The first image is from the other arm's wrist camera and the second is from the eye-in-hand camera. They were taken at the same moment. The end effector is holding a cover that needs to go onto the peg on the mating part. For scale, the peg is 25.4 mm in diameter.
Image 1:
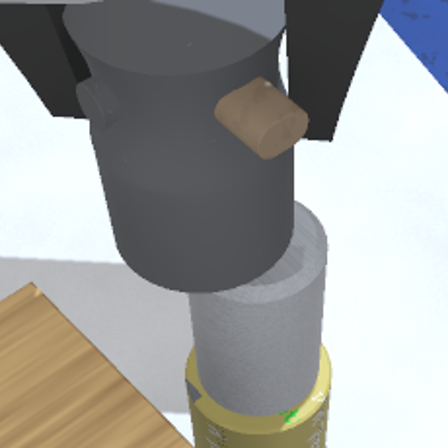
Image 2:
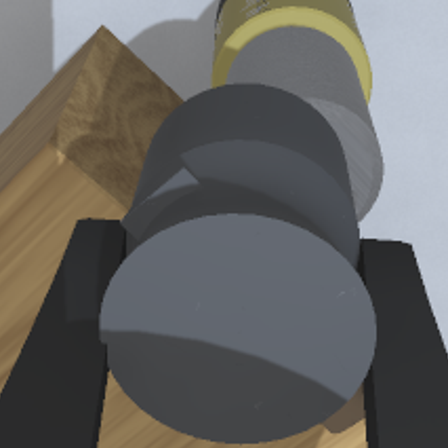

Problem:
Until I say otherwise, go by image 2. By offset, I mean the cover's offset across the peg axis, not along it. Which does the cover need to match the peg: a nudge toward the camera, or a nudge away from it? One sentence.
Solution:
It needs a nudge away from the camera.
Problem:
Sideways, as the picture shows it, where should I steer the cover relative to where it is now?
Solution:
Further right
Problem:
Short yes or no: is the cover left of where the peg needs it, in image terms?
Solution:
Yes
